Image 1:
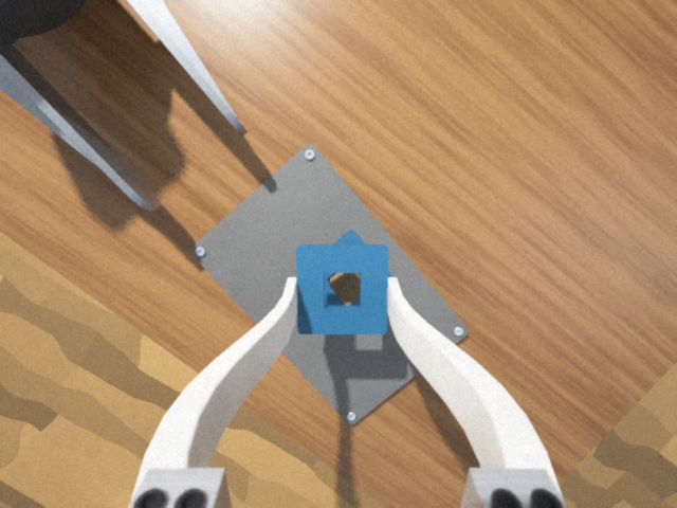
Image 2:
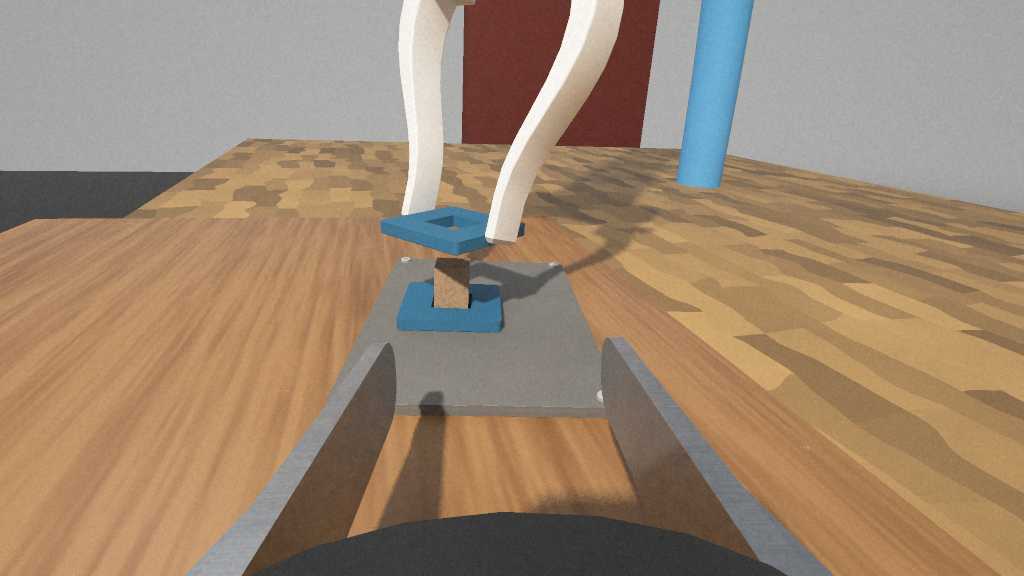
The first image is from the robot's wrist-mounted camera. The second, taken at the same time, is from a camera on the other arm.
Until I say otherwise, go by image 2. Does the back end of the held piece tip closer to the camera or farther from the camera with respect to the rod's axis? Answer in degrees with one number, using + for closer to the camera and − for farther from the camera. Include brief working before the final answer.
Leading end at [454, 233]
10 mm back along its center line: [454, 210]
If it were straight, that would be at [454, 210]
The difference has a component of 0.0 px closer to the camera
At about 0.54 px/mm, that's 0.0 / 0.54 = 0.0 mm
Its back end leans asin(0.0 / 10) = 0° that way
Answer: 0
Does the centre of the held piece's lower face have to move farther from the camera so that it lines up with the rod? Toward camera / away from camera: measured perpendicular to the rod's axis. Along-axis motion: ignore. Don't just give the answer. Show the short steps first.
Image 2: leading end at [454, 233], rod at [452, 263]
Image 1: leading end at [342, 288], rod at [348, 287]
Let g be the gap along the axis, d the offset away from image 2's camera, and s the offset to the right in image 2
s ≈ 0.4 mm
In image 2 it looks 12.3 mm out along the axis: 0.95 g + 0.32 d = 12.3
In image 1 it looks -0.2 mm out along the axis: 0.23 g + 0.78 d + 0.58 s = -0.2
Solving: g = 14.6 mm, d = -4.9 mm
Answer: yes
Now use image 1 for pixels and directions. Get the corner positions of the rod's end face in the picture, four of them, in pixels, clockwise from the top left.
[329, 286], [350, 268], [368, 289], [347, 306]
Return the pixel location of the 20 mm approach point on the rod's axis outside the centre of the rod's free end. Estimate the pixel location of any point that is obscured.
[350, 297]
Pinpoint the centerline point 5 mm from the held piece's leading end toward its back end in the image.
[342, 290]
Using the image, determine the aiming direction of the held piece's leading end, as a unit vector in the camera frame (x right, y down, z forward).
[0.00, -0.14, 0.99]
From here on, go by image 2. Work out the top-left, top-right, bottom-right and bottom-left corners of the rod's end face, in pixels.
[437, 257], [469, 258], [469, 269], [434, 268]
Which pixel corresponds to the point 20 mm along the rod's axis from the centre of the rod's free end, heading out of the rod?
[453, 218]
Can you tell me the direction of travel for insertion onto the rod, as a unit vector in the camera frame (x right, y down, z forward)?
[-0.05, 0.93, 0.36]
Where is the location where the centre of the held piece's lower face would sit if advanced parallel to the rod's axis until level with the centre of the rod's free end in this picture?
[453, 266]
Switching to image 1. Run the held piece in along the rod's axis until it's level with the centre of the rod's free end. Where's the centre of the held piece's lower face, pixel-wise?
[341, 281]
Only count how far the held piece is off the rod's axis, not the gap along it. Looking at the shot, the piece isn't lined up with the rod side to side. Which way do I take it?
Right
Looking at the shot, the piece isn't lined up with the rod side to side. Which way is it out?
Left
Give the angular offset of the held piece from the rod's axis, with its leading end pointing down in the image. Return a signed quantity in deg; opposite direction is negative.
0
